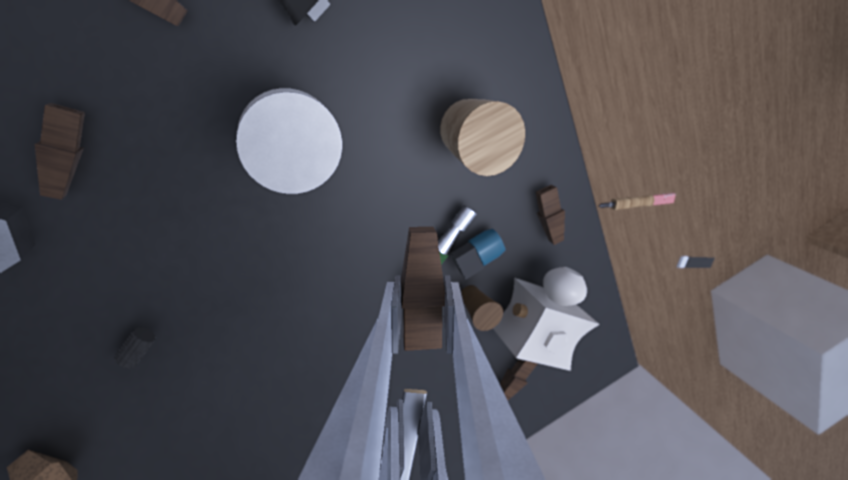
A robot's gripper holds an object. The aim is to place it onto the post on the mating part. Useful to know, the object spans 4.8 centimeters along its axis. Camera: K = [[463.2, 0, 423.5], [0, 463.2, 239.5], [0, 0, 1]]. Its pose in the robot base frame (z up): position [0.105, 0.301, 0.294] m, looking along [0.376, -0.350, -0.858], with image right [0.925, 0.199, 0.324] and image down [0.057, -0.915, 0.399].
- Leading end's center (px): (422, 344)
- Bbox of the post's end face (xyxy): [403, 388, 426, 394]
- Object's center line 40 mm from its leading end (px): (422, 249)
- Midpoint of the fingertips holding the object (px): (422, 296)
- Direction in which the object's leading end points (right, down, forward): [0.00, 0.95, 0.31]
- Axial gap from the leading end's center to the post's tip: 17.5 mm
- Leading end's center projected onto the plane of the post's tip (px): (414, 382)

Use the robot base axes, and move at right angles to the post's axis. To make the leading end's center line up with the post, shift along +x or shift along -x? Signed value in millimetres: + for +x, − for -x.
-1.6

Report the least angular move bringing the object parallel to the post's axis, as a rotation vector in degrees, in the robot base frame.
[2, -1, -10]

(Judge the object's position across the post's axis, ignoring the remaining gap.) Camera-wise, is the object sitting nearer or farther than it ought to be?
farther

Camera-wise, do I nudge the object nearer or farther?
nearer

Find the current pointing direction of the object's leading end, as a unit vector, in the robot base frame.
[0.17, -0.98, 0.11]

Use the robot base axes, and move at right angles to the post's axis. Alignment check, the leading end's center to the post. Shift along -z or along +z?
+z

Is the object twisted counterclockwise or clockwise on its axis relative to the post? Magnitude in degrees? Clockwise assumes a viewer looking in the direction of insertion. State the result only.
Counterclockwise, 1°

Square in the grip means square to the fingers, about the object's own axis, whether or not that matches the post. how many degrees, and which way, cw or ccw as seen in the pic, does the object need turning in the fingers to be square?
7° cw

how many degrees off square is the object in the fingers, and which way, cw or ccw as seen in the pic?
7° ccw

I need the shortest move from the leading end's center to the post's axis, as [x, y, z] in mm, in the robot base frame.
[-1.6, 0.4, 5.6]

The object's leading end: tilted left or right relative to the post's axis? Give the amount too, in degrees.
Right, 10°

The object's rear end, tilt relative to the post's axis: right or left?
Left

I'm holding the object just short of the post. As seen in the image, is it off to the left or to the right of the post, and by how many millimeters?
To the left, 1.0 mm

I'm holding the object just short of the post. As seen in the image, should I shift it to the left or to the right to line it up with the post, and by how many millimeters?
To the right, 1.0 mm
